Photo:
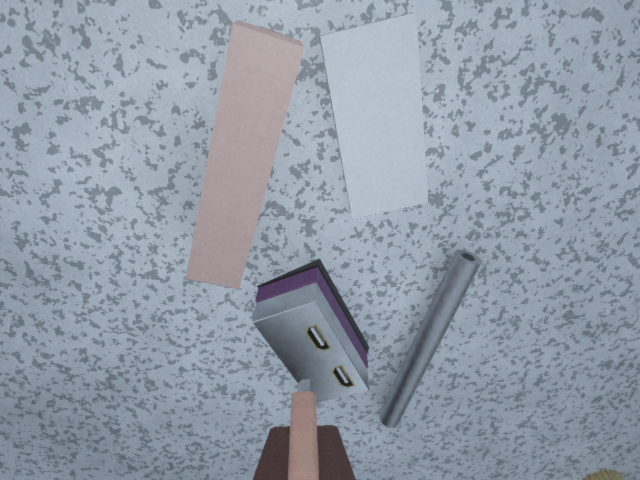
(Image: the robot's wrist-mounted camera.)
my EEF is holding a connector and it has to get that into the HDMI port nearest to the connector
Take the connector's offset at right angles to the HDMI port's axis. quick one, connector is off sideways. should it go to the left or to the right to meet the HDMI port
to the right

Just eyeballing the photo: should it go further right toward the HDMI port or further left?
It should go further right.

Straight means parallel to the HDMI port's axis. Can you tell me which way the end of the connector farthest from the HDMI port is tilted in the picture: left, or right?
Right

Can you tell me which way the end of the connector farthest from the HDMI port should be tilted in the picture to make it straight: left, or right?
Left

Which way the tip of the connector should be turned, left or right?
It should be turned to the right.

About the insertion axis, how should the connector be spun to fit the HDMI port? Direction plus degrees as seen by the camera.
CCW 24°

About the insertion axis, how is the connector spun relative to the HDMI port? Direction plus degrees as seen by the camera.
CW 24°

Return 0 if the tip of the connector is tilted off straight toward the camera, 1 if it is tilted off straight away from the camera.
1

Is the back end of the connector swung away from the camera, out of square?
No

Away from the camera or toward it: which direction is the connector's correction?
Away from the camera.

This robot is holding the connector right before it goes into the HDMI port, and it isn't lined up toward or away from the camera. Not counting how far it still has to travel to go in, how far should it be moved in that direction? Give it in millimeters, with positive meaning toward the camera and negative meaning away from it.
-1.1 mm

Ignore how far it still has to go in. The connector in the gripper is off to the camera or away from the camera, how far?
To the camera, 1.1 mm.
